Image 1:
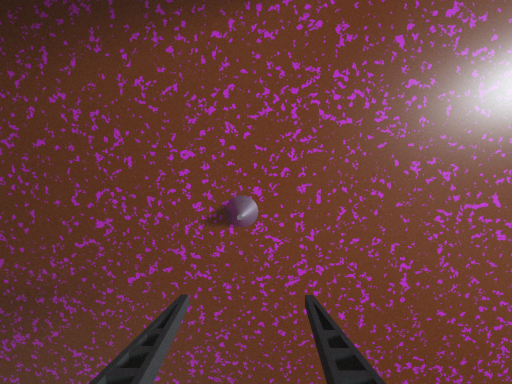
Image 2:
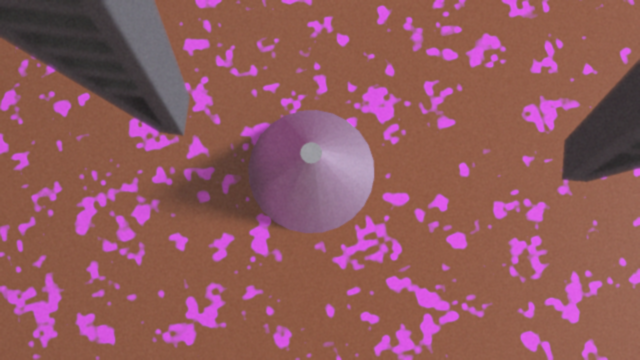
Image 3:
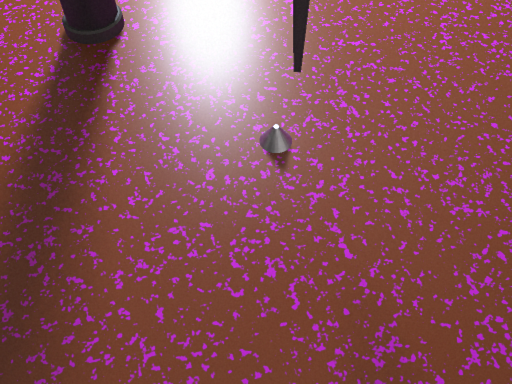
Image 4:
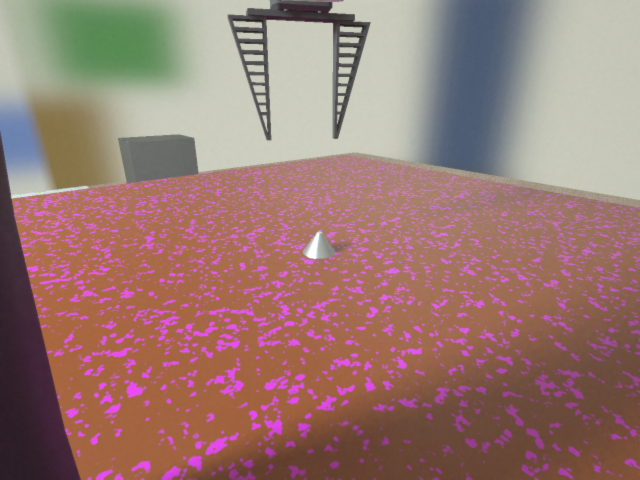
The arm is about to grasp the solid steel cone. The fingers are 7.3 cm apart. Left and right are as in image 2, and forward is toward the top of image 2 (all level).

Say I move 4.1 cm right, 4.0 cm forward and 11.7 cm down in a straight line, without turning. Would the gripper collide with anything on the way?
No
